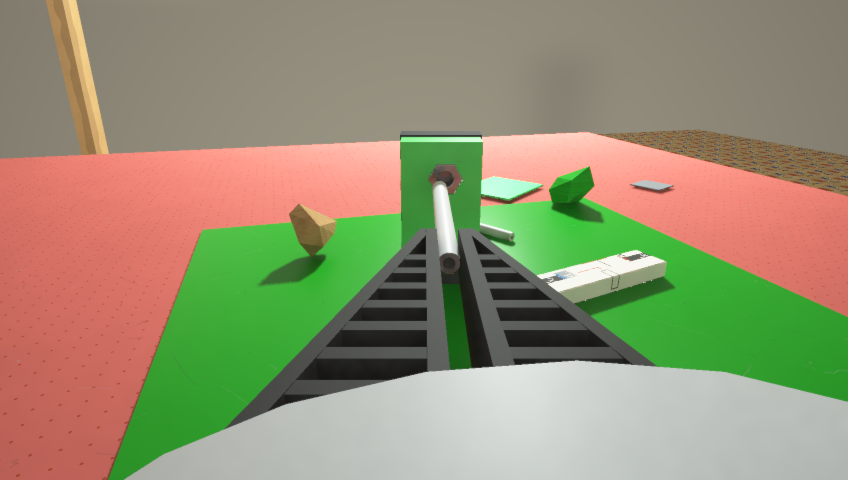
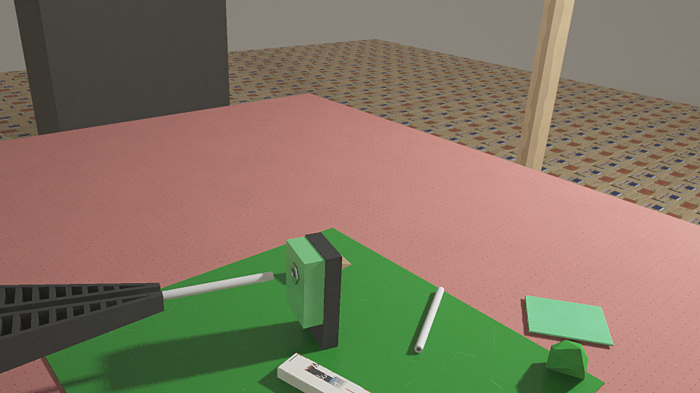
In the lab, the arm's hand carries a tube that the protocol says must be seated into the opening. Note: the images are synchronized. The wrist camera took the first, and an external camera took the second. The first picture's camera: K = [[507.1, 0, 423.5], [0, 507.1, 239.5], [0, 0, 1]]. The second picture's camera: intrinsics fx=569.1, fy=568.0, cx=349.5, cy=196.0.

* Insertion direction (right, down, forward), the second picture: [0.90, -0.13, 0.41]
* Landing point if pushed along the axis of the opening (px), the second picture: (292, 271)
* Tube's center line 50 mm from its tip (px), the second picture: (208, 287)
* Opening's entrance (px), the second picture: (293, 273)
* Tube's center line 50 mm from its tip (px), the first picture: (443, 217)
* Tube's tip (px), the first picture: (439, 188)

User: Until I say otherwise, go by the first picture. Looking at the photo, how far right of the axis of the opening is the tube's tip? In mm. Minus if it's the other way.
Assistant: -3.3

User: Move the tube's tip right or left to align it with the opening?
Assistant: Right
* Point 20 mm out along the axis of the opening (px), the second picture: (269, 278)
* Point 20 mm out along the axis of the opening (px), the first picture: (446, 189)
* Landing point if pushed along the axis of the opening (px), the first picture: (438, 180)
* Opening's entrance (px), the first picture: (445, 179)
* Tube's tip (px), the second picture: (272, 275)
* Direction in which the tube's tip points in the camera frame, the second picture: [0.90, -0.12, 0.42]
